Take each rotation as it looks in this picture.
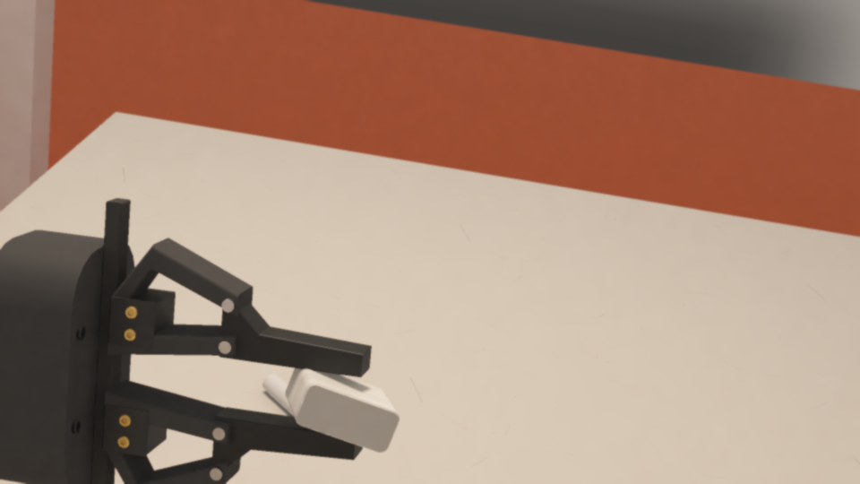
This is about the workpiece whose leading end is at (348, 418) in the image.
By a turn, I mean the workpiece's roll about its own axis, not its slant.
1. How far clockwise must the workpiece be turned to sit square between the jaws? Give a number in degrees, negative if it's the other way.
-18
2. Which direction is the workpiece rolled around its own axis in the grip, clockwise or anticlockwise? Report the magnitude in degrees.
clockwise, 18°
